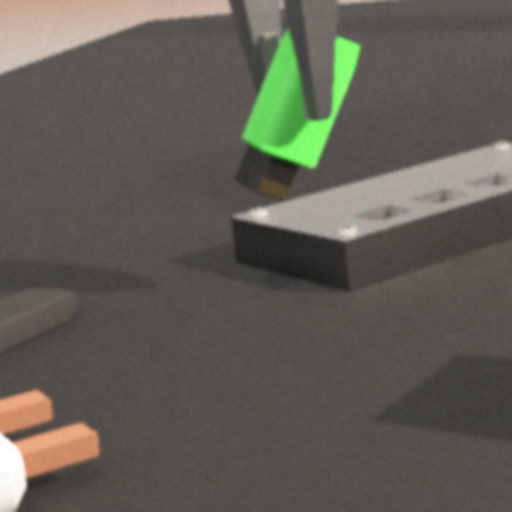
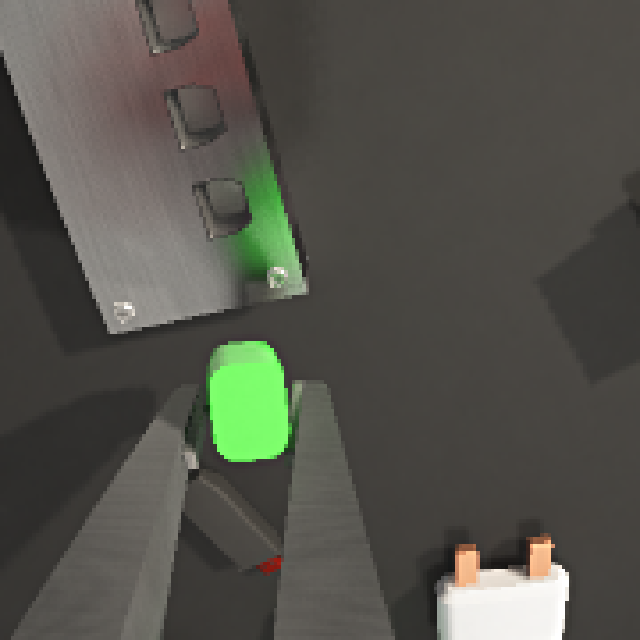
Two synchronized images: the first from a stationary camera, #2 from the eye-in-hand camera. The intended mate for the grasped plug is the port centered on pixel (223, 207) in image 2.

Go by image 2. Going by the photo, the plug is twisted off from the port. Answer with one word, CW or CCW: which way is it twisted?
CW

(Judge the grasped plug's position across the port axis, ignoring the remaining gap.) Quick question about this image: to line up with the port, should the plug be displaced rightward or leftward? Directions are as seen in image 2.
It should be displaced leftward.

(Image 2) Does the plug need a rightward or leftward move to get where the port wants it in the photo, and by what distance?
Leftward, 11.4 mm

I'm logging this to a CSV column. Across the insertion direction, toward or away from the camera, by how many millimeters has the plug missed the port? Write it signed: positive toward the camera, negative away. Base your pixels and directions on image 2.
-33.4

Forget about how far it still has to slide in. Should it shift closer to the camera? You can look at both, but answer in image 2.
Yes

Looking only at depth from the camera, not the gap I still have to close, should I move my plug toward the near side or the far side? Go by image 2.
Toward the near side.

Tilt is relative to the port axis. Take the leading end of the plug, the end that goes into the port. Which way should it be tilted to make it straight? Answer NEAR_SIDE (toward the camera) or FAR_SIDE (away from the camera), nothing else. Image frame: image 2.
NEAR_SIDE

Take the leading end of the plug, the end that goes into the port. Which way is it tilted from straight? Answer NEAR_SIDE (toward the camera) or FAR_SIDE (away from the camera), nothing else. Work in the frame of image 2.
FAR_SIDE
